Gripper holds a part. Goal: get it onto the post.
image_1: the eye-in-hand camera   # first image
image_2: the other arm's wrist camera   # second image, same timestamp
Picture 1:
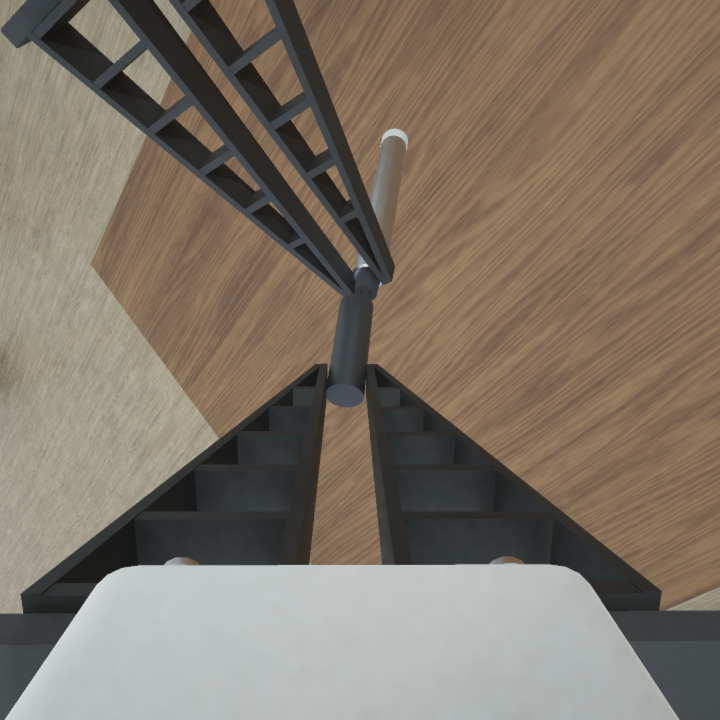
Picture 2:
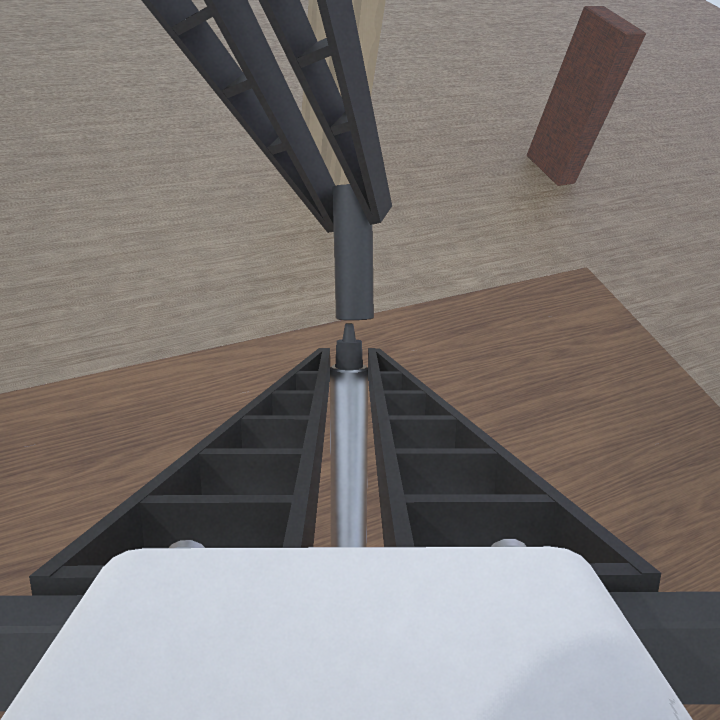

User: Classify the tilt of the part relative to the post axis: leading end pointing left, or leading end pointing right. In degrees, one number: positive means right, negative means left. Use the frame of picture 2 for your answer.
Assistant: +1
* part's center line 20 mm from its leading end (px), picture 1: [350, 348]
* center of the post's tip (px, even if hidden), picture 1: [363, 303]

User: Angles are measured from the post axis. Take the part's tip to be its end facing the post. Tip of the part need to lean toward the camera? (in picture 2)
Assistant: No
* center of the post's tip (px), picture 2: [349, 323]
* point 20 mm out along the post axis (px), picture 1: [356, 344]
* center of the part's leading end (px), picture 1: [356, 305]
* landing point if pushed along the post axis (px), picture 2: [354, 324]
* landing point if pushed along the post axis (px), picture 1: [357, 302]

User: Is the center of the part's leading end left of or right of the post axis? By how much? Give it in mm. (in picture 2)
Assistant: 1.8 mm right

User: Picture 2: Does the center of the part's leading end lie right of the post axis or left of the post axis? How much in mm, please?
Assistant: 1.8 mm right

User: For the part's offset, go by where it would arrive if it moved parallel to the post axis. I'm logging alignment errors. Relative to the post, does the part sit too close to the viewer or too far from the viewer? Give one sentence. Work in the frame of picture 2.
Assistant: It sits too close to the viewer.

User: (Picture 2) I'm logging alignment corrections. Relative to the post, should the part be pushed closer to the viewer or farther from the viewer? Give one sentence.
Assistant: It should be pushed farther from the viewer.
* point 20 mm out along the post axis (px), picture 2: [349, 258]
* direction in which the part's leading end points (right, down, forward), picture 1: [0.09, -0.76, 0.64]
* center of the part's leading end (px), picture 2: [354, 318]

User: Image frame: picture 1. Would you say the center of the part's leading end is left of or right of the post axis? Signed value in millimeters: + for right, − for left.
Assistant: -2.3

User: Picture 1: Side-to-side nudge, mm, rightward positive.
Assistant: 2.3 mm
